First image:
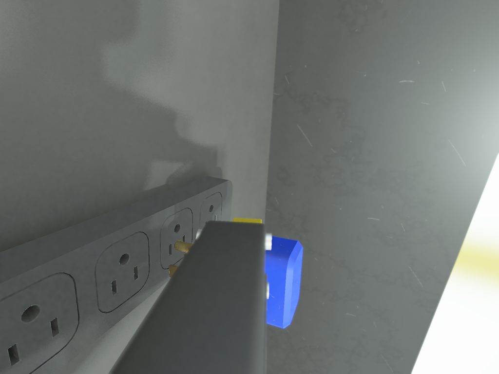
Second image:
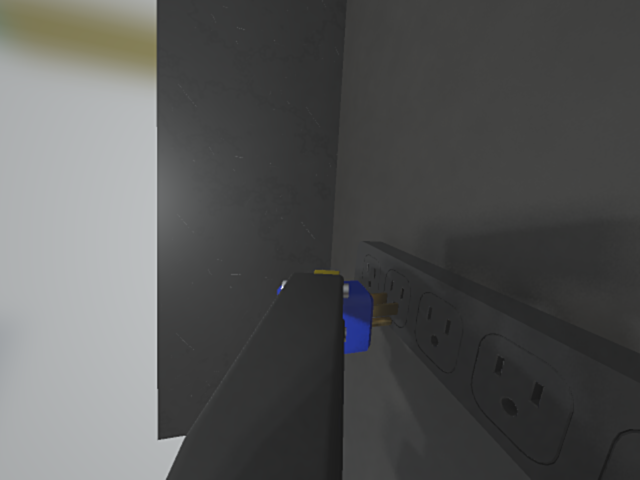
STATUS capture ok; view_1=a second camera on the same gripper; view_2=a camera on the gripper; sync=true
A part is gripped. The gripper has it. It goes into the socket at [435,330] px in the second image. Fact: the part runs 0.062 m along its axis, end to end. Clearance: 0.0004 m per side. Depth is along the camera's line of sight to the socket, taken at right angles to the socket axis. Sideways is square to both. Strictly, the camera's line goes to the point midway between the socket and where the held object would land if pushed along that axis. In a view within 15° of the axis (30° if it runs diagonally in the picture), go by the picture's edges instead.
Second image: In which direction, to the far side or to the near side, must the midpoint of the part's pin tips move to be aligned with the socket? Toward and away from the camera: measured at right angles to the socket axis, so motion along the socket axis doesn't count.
Near side
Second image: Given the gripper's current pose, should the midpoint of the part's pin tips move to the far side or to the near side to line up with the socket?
Near side
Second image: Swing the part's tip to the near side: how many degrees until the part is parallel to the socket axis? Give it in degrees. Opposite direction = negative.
-3
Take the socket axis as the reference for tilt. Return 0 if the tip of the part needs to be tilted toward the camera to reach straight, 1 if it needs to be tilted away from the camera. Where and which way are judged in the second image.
1
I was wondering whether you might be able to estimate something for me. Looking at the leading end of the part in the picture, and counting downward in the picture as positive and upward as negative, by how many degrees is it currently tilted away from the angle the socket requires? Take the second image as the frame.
-2°
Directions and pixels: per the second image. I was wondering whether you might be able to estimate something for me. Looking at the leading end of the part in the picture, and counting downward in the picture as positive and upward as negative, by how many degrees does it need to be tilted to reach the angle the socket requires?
+2°
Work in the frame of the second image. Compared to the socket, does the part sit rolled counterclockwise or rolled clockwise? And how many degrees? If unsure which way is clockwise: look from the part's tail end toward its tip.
Clockwise, 2°
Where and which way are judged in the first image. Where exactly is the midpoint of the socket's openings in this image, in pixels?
(125, 270)
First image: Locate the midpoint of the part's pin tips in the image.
(176, 255)
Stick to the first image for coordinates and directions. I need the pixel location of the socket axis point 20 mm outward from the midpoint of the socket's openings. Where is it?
(160, 284)
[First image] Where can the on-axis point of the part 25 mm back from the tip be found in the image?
(220, 265)
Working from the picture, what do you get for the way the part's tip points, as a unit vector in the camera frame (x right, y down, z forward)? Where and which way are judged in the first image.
[-0.93, -0.11, 0.35]
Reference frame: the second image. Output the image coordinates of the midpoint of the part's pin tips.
(391, 311)
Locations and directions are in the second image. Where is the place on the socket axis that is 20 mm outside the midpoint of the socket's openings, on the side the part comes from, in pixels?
(399, 332)
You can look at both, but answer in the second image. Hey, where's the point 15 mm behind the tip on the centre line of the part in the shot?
(366, 313)
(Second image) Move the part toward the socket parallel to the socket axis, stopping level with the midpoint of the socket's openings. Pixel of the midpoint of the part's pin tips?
(410, 310)
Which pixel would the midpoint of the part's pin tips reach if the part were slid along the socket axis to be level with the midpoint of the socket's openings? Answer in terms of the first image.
(157, 249)
